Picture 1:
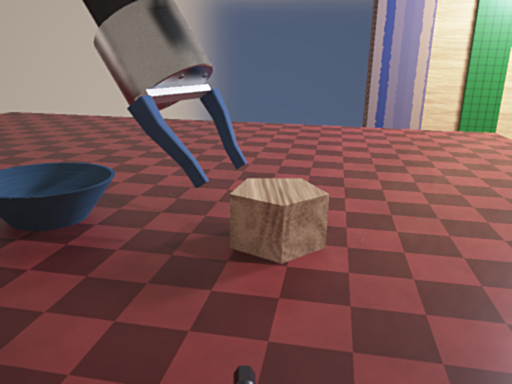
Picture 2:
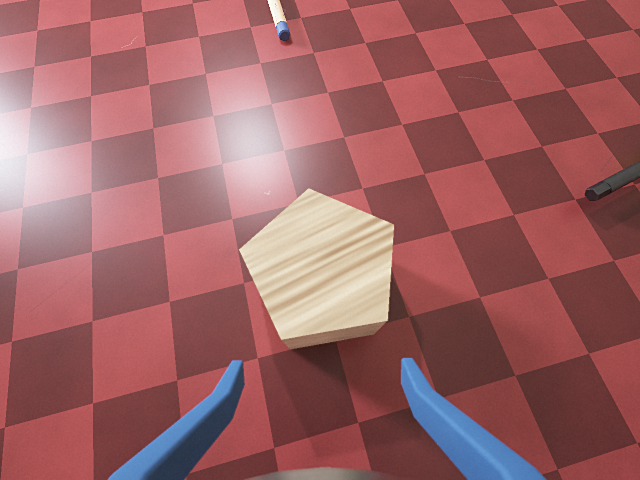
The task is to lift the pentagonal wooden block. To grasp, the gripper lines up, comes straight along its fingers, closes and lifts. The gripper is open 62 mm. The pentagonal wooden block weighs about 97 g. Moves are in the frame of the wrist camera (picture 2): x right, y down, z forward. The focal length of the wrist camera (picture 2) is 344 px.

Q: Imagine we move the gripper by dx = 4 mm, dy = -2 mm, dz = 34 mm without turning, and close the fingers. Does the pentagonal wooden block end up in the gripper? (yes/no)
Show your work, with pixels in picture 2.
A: Open fingertips: (268, 342) and (394, 340)
Their height above the table: 19 mm
Way in: clear.
The fingers overlap it by 10 mm from their tips.
They meet a corner or a slope.
That's too steep for friction to hold.
Answer: no
